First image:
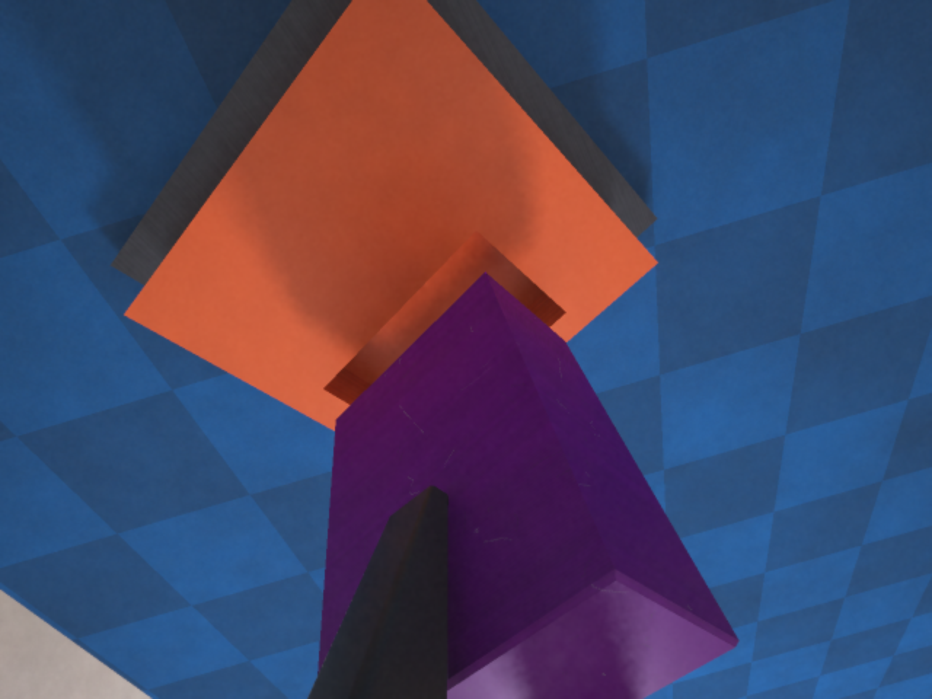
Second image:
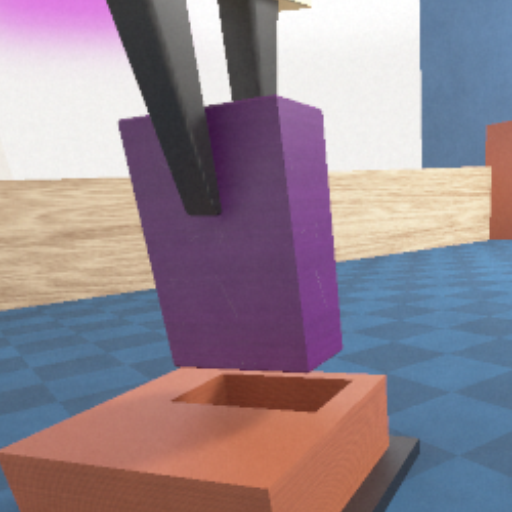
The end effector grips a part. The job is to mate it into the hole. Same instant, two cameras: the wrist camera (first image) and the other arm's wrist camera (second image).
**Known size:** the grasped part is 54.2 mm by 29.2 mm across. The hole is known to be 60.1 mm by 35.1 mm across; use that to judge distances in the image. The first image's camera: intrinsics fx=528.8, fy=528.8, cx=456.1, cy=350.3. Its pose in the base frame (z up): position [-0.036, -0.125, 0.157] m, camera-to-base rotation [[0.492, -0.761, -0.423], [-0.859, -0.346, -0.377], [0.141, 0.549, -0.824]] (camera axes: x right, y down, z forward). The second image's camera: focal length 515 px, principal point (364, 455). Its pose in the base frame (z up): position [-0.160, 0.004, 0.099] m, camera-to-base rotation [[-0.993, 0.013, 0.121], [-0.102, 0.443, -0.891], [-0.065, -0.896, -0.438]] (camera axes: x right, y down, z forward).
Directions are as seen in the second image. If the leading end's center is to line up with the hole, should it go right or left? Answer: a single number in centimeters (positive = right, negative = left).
-0.06
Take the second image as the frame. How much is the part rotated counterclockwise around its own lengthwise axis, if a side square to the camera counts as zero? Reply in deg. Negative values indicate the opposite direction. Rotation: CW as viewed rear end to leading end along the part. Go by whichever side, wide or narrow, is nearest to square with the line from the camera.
-32.9
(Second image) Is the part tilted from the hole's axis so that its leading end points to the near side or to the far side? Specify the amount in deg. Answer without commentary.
0.0°
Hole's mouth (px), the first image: (443, 351)
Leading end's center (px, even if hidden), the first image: (448, 379)
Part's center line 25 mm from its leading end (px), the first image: (463, 448)
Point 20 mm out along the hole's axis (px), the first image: (453, 396)
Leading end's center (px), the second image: (260, 359)
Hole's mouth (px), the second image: (263, 390)
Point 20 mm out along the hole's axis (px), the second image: (254, 337)
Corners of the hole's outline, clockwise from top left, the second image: (168, 401), (223, 373), (353, 379), (315, 412)
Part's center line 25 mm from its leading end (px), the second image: (249, 288)
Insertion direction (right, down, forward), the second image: [0.07, 0.90, 0.44]
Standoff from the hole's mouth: 1.20 cm
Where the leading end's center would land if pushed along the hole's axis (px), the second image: (265, 390)
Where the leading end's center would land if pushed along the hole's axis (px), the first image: (442, 353)
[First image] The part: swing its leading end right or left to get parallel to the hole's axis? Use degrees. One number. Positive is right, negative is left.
0.0
